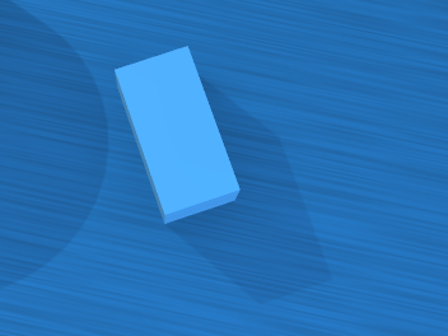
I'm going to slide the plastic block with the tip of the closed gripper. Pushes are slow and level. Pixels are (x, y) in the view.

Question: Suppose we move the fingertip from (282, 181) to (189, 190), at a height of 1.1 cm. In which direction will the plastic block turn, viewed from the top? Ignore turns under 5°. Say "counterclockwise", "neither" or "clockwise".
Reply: clockwise
